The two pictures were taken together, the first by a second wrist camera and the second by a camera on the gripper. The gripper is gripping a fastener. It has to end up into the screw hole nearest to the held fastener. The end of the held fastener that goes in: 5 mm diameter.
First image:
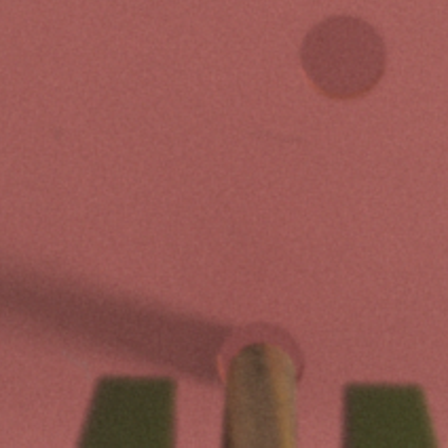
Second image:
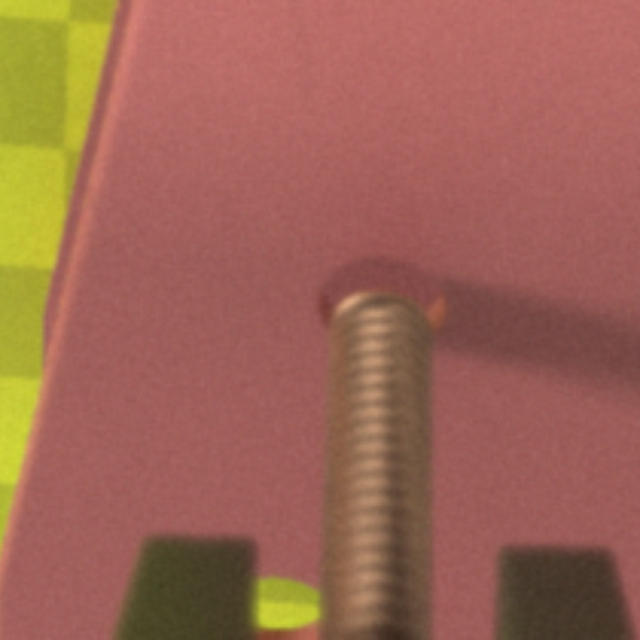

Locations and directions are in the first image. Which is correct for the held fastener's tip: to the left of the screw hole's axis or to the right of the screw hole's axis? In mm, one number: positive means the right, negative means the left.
0.0

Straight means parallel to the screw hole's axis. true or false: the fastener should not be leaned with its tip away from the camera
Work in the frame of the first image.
true

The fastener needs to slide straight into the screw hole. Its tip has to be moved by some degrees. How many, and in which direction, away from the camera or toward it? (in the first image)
2 degrees, toward the camera.

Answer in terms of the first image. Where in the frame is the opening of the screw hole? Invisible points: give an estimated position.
[261, 362]

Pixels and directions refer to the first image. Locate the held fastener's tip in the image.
[260, 374]

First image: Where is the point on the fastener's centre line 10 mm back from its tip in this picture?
[259, 426]

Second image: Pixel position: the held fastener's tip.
[381, 322]

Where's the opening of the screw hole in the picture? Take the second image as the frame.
[381, 305]

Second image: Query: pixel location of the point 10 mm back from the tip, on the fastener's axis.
[378, 485]

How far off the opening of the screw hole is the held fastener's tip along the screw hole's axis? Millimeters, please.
1.5 mm

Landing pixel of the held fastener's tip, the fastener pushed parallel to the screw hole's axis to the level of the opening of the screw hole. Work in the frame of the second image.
[382, 301]

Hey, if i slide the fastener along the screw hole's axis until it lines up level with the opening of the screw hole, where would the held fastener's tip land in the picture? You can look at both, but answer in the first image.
[261, 366]
